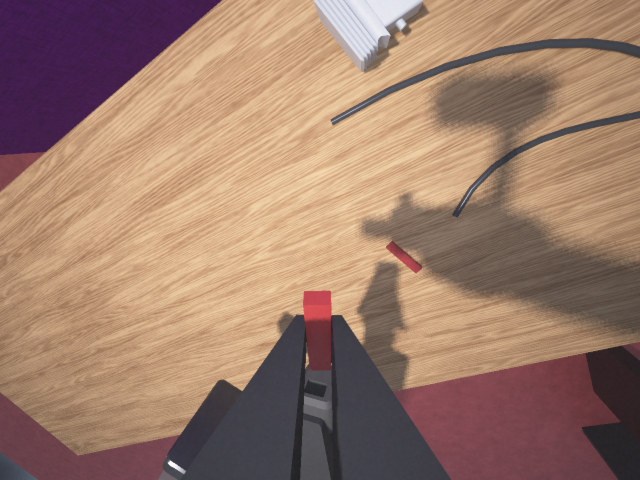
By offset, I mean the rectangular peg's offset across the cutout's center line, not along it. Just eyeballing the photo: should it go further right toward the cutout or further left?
It should go further left.
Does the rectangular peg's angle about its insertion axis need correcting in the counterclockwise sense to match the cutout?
No.
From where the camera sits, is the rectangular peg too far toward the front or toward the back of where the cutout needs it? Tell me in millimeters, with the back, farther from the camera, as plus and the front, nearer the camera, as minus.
-3.0 mm
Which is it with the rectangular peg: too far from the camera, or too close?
Too close to the camera, 3.0 mm.
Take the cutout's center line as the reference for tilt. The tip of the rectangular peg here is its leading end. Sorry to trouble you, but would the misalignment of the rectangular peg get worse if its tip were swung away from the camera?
Yes
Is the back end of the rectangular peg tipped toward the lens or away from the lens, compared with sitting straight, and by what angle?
Toward the lens, 9.4°
